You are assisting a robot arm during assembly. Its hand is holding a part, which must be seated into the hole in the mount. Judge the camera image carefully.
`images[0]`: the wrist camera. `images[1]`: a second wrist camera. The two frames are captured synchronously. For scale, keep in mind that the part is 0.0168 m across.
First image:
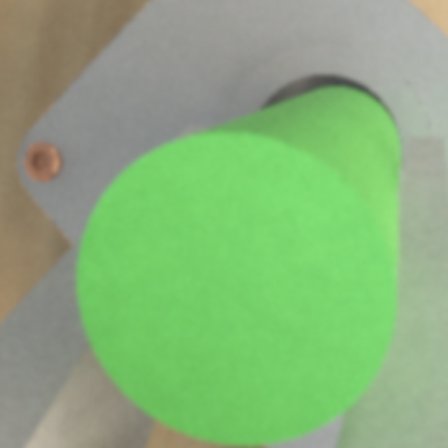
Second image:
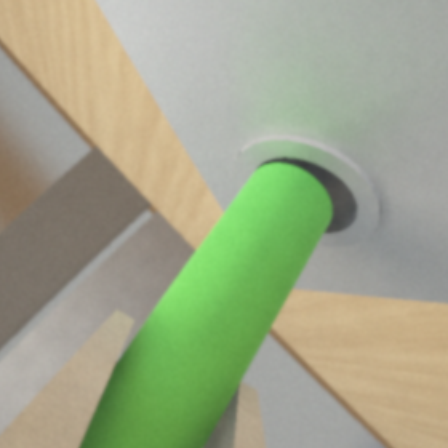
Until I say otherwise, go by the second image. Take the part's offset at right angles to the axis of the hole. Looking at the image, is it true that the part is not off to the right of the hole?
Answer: Yes
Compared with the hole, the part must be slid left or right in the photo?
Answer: Right
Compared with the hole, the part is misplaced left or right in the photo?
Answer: Left
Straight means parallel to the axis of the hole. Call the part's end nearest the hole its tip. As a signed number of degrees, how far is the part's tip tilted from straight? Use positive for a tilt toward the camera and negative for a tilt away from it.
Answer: -9.2°
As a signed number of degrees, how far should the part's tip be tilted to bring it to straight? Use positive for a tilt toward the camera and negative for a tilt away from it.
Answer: +9.2°
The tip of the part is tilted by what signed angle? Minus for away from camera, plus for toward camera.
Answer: -9.2°
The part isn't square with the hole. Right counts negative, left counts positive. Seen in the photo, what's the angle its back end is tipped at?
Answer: 4.9°
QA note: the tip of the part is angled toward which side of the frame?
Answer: Right
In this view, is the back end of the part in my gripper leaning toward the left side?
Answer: Yes
